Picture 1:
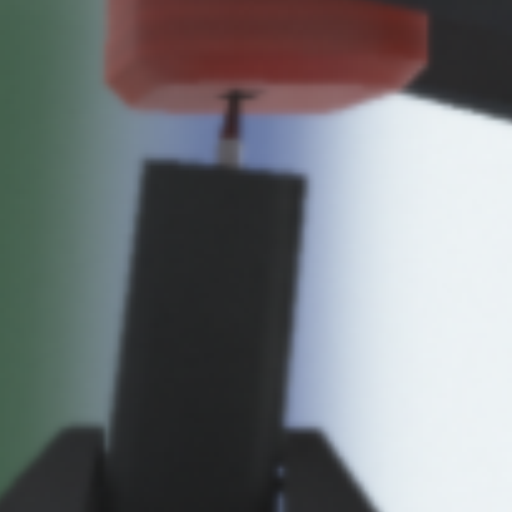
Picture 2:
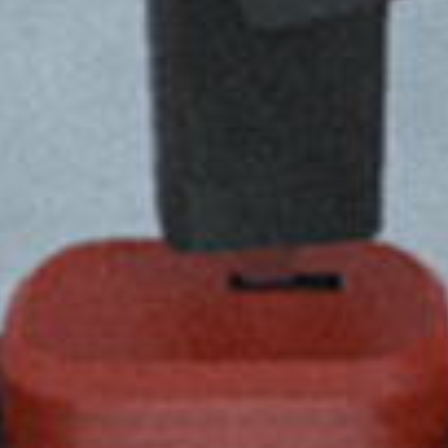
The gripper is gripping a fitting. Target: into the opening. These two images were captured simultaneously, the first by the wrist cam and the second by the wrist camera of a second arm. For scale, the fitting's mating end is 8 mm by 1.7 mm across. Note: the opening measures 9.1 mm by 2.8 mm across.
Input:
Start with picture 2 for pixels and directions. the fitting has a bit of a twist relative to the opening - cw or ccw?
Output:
ccw
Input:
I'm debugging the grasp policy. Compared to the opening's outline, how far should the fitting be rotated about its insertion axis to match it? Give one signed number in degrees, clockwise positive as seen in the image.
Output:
10°
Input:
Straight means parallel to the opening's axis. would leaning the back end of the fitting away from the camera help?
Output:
no
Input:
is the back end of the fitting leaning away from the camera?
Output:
yes
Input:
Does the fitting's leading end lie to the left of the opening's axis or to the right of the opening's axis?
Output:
Left
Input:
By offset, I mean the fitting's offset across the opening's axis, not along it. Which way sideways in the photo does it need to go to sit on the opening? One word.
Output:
right
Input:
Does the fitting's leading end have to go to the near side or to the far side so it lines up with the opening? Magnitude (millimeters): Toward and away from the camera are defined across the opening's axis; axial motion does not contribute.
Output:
Near side, 0.1 mm
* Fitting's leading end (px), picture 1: (235, 100)
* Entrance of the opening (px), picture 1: (240, 95)
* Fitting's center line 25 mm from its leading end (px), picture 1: (199, 431)
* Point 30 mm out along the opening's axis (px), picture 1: (237, 500)
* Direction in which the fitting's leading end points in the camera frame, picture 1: [0.11, -0.99, 0.09]
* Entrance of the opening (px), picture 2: (286, 282)
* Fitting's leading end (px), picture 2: (267, 279)
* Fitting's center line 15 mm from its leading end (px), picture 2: (265, 101)
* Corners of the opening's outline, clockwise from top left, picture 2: (229, 272), (343, 272), (344, 291), (228, 292)
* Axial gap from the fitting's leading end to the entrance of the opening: 0.2 mm
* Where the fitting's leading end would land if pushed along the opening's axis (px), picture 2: (267, 281)
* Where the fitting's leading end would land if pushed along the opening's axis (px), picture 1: (235, 97)
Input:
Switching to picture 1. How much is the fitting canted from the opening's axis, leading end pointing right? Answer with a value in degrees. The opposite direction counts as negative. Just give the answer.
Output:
6
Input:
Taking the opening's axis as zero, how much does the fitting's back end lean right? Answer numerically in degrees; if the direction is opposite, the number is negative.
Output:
-6
